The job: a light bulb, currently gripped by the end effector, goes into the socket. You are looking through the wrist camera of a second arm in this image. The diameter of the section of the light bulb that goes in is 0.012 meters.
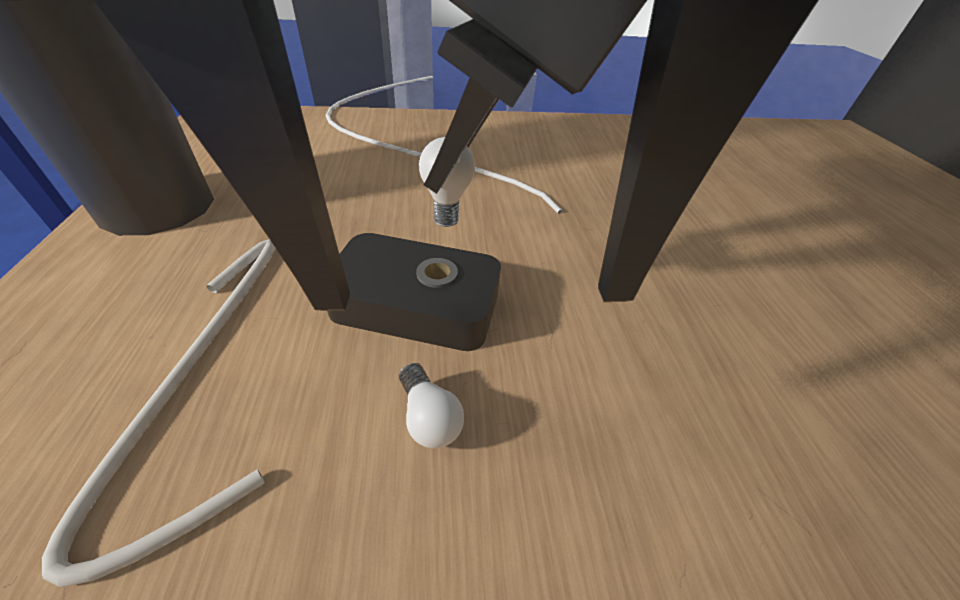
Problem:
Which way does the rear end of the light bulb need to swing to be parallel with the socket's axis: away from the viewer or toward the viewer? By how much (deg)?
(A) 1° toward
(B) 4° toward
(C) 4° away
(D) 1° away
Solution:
B
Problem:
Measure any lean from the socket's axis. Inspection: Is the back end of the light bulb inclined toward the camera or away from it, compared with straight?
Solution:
The back end is inclined 4° away from the camera.
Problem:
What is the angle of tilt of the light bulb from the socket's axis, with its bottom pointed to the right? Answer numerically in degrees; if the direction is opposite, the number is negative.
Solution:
-1
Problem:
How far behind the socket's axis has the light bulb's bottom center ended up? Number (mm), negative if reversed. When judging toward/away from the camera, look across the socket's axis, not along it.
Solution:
-1.1
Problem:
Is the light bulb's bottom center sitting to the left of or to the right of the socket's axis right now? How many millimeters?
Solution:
right, 4.8 mm
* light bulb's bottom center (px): [446, 220]
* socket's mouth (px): [437, 270]
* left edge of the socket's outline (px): [424, 270]
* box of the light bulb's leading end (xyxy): [434, 214, 458, 227]
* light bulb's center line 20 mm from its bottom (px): [447, 181]
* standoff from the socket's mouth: 32.4 mm
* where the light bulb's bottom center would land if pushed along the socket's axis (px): [446, 272]
